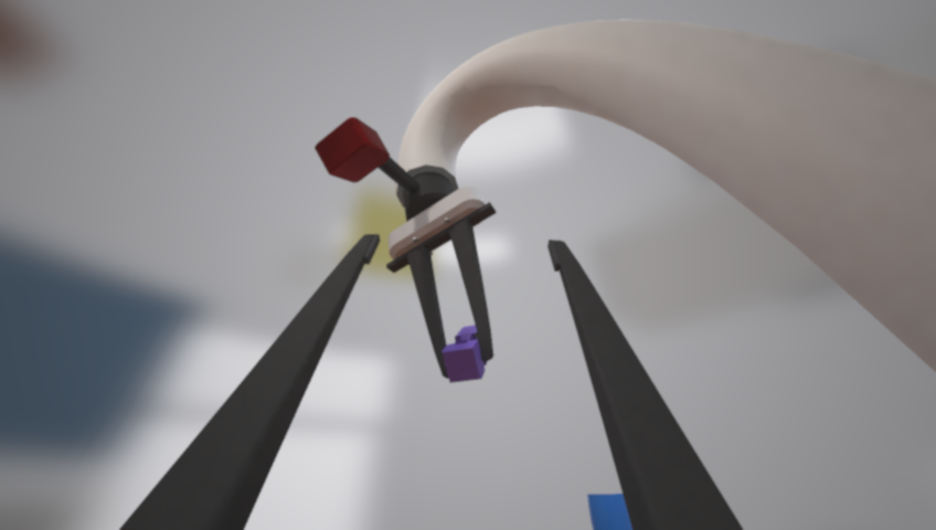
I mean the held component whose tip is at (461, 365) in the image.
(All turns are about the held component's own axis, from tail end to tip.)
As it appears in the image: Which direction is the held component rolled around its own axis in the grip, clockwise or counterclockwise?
clockwise

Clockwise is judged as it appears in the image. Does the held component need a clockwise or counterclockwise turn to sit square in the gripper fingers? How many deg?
counterclockwise, 15.4°

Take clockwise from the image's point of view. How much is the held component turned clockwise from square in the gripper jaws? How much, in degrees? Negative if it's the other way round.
+15.4

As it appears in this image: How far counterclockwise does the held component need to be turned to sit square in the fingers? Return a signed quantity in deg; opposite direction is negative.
+15.4
